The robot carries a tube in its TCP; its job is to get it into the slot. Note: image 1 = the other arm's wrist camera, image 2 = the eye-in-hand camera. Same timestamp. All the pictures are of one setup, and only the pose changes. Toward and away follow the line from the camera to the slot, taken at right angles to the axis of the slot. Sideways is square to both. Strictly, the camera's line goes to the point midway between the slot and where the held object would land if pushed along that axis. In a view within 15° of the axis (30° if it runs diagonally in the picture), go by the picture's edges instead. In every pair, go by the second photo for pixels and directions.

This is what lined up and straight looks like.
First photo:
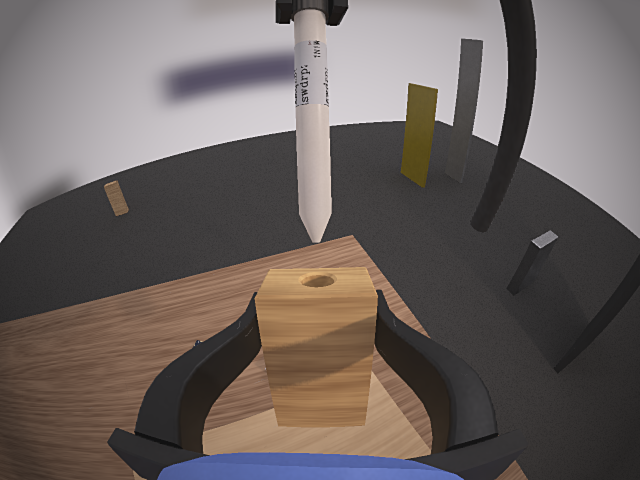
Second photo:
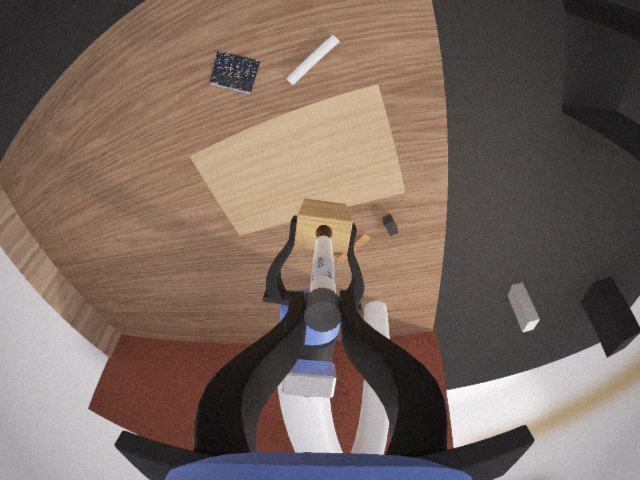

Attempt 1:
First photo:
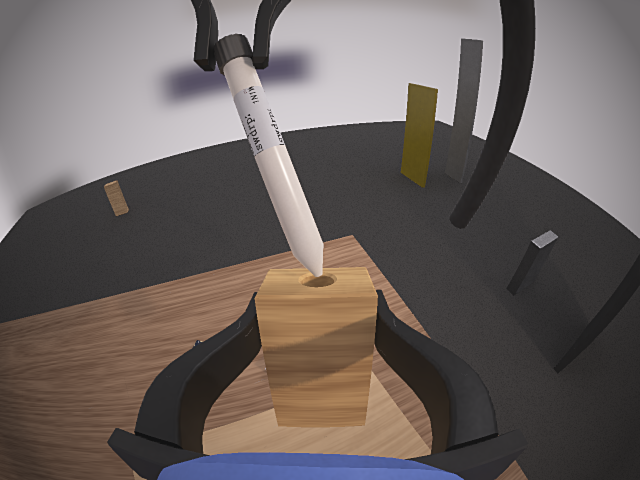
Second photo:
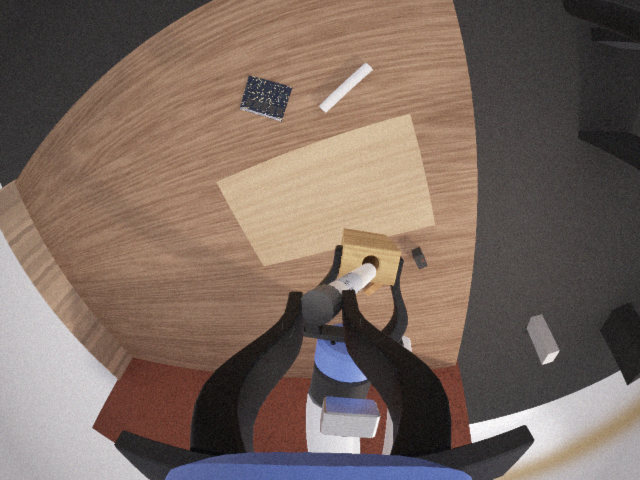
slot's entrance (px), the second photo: (370, 264)
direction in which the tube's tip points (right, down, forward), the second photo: [0.39, -0.05, 0.92]

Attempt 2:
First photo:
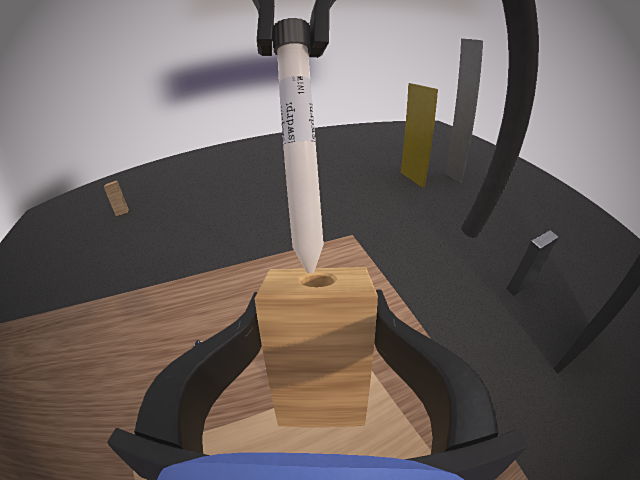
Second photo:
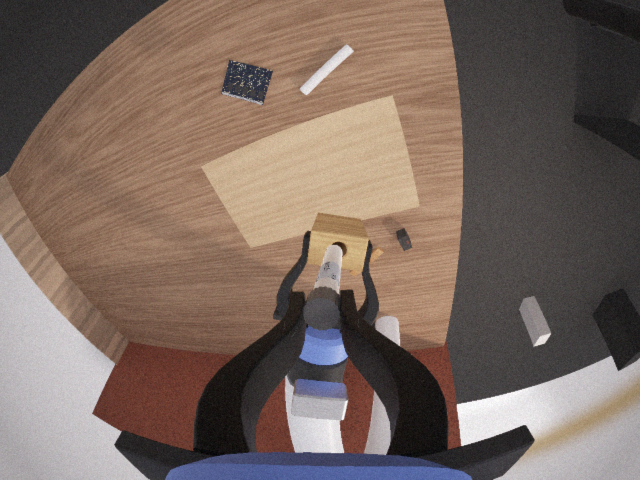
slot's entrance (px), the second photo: (338, 250)
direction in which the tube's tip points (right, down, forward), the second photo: [0.10, -0.22, 0.97]

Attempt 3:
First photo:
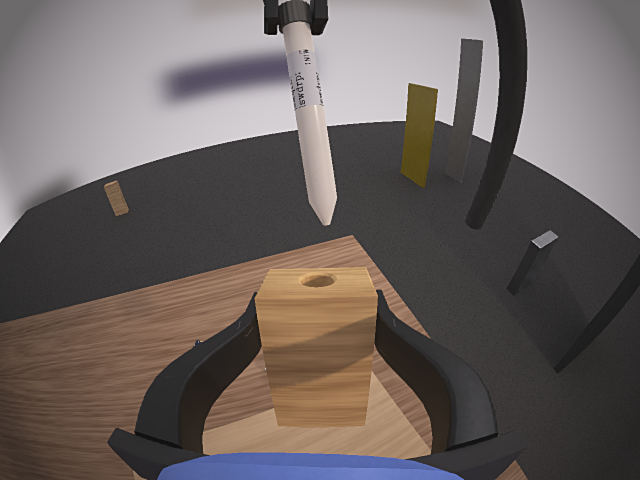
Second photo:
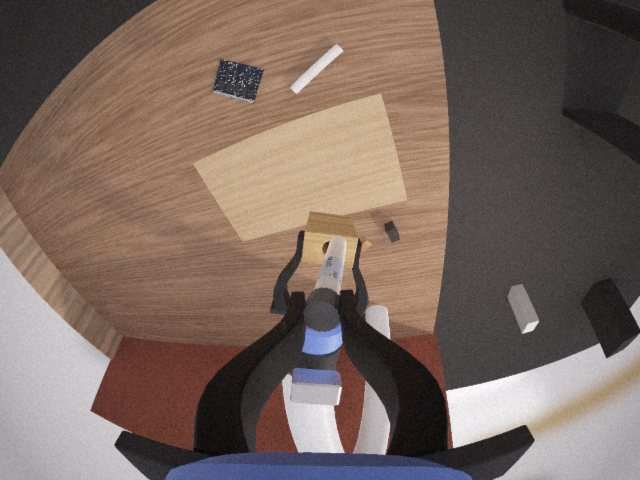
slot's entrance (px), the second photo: (330, 249)
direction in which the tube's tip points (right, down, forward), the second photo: [0.14, -0.31, 0.94]

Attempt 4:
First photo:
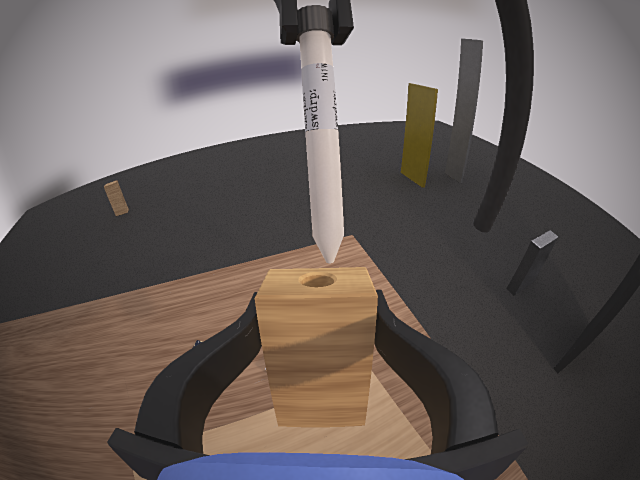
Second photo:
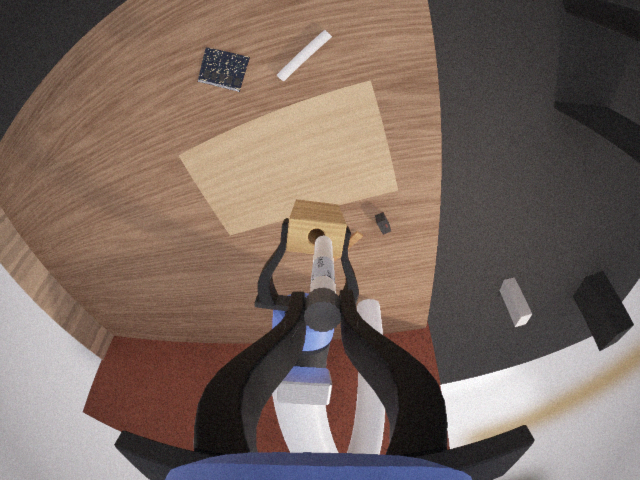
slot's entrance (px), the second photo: (316, 237)
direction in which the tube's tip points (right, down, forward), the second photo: [0.02, -0.31, 0.95]
